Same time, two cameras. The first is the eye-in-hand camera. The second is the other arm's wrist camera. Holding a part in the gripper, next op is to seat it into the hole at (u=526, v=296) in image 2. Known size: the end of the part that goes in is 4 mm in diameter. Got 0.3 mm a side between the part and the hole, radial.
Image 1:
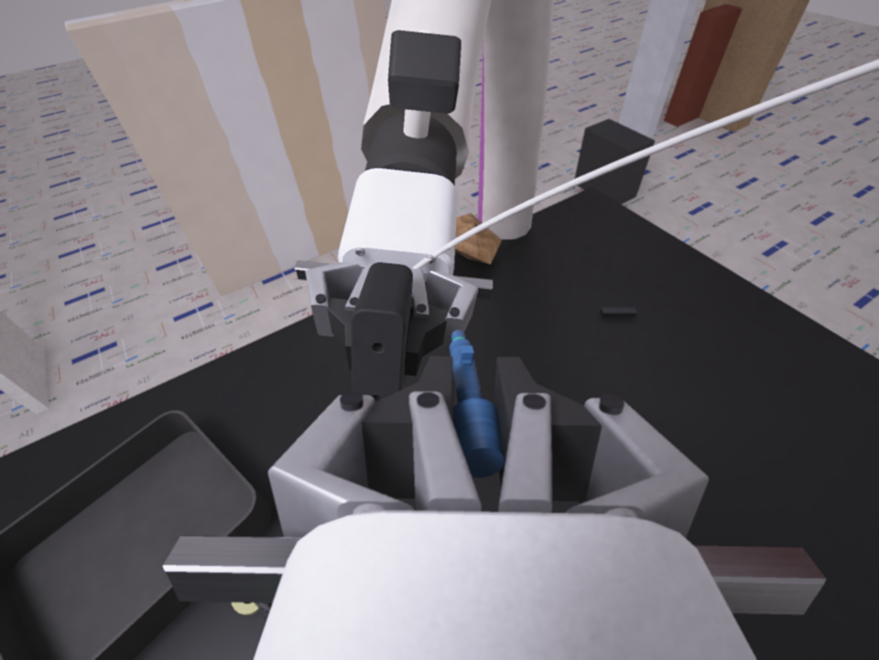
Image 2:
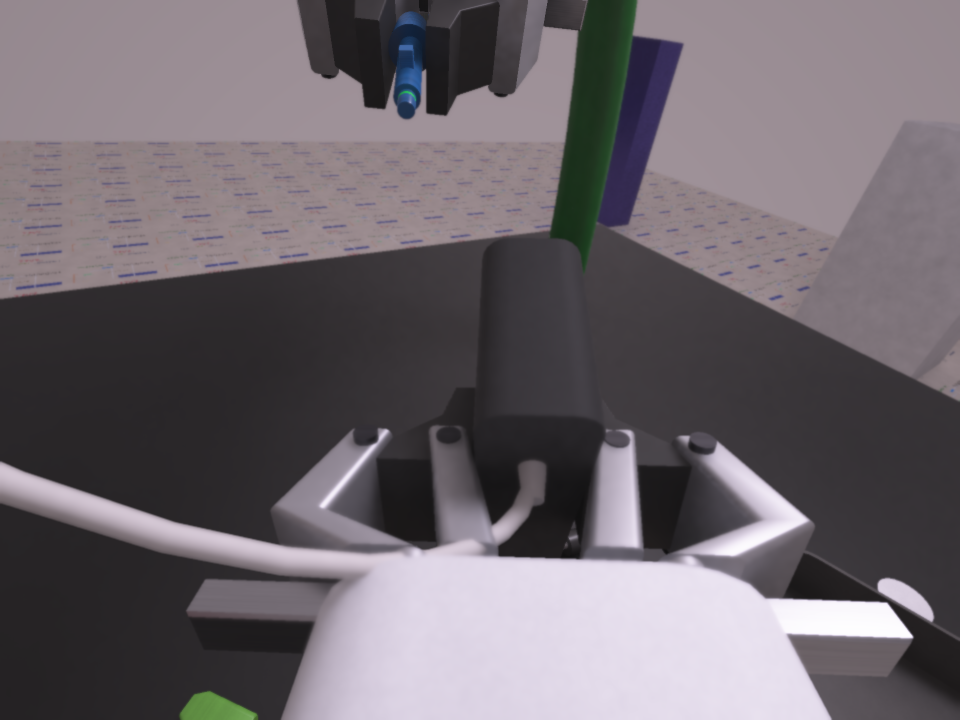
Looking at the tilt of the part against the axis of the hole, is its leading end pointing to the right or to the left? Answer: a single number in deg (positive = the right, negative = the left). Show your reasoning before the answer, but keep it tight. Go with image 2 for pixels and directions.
Leading end at [406, 110]
30 mm back along its center line: [410, 55]
If it were straight, that would be at [421, 56]
The difference has a component of 11.1 px to the left
At about 3.98 px/mm, that's 11.1 / 3.98 = 2.8 mm
Its tail end leans asin(2.8 / 30) = 5° that way, so its leading end points to the right
Answer: 5

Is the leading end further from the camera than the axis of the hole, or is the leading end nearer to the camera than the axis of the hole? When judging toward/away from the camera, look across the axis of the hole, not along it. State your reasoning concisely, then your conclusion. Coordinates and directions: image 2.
Image 2: leading end at [406, 110], hole at [526, 296]
Image 1: leading end at [458, 335], hole at [378, 347]
Let g be the gap along the axis, d the offset away from image 2's camera, and s the offset to the right in image 2
s ≈ -29.7 mm
In image 2 it looks 40.7 mm out along the axis: 0.69 g - 0.71 d - 0.14 s = 40.7
In image 1 it looks -8.8 mm out along the axis: 0.59 g + 0.78 d + 0.22 s = -8.8
Solving: g = 28.1 mm, d = -24.2 mm
Answer: nearer
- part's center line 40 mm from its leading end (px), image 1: [477, 436]
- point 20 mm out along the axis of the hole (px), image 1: [369, 381]
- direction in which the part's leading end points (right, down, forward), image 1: [-0.07, -0.54, 0.84]
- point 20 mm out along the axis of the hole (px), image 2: [524, 239]
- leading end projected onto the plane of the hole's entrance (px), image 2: [385, 182]
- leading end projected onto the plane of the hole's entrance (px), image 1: [457, 291]
